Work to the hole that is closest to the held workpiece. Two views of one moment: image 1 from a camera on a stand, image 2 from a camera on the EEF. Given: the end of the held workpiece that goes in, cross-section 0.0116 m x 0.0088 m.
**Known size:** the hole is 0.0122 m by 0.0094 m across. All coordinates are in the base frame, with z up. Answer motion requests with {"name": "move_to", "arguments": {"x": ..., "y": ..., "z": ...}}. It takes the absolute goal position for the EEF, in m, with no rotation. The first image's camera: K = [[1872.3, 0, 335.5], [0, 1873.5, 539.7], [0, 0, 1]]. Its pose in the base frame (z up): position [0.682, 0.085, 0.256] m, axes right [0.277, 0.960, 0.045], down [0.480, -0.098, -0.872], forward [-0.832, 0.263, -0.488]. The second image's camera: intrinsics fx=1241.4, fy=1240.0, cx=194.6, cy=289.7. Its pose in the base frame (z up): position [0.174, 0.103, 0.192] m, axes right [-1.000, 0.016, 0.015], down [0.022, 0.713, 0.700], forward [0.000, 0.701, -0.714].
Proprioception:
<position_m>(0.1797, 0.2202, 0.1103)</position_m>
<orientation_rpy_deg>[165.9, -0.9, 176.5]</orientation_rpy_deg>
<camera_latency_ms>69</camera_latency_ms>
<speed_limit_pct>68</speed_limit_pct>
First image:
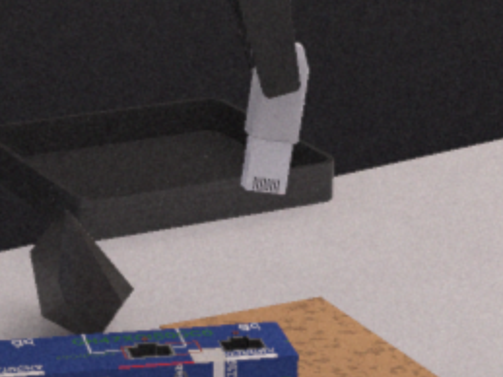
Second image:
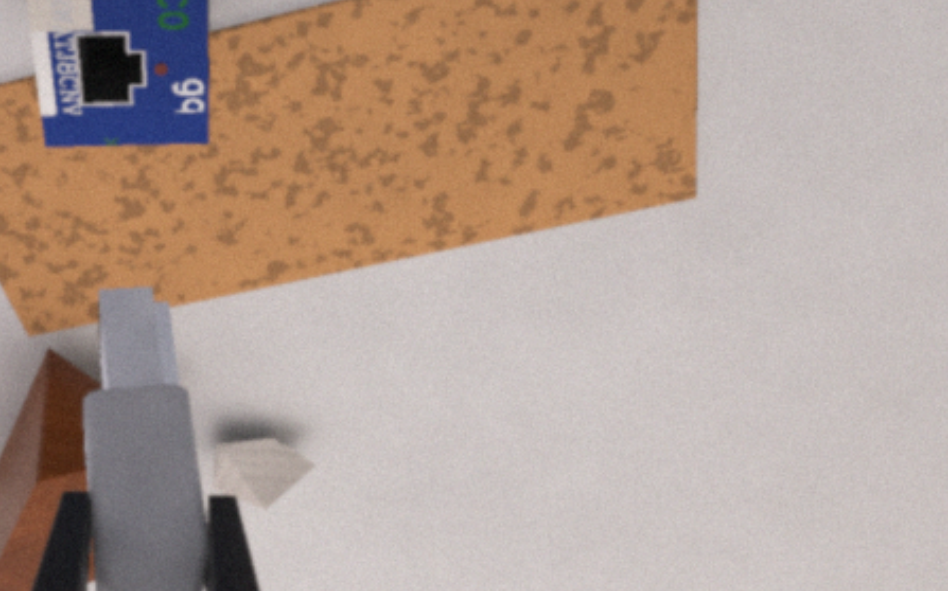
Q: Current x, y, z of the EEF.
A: (0.1797, 0.2202, 0.1103)

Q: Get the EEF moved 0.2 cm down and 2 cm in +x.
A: {"name": "move_to", "arguments": {"x": 0.1997, "y": 0.2202, "z": 0.1083}}

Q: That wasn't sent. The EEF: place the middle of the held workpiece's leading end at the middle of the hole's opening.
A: {"name": "move_to", "arguments": {"x": 0.1837, "y": 0.2142, "z": 0.0644}}
